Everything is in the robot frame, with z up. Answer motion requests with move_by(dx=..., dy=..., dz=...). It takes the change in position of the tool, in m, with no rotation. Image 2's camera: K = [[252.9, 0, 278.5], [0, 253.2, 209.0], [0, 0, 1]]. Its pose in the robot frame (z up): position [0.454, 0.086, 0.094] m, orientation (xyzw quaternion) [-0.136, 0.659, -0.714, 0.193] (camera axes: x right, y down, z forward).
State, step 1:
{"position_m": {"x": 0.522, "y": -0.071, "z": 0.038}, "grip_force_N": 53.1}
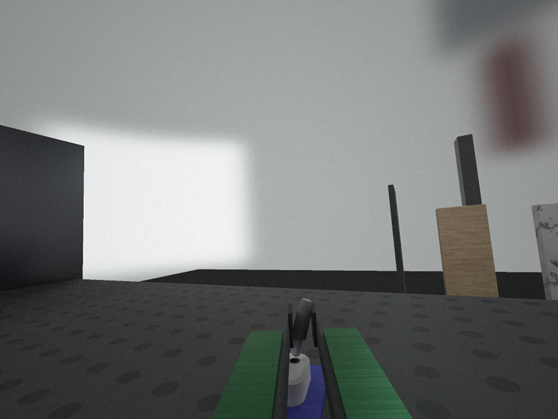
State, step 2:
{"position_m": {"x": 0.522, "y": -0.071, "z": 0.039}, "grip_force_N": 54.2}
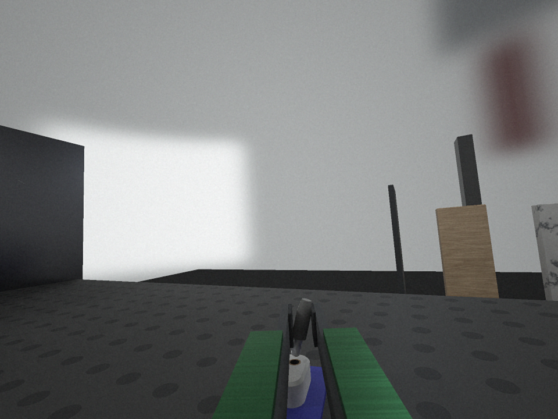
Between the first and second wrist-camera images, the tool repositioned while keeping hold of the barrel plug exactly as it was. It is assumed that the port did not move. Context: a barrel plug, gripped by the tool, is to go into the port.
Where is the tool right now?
{"x": 0.522, "y": -0.071, "z": 0.039}
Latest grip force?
54.2 N
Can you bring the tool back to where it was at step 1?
move_by(dx=0.000, dy=0.000, dz=-0.001)
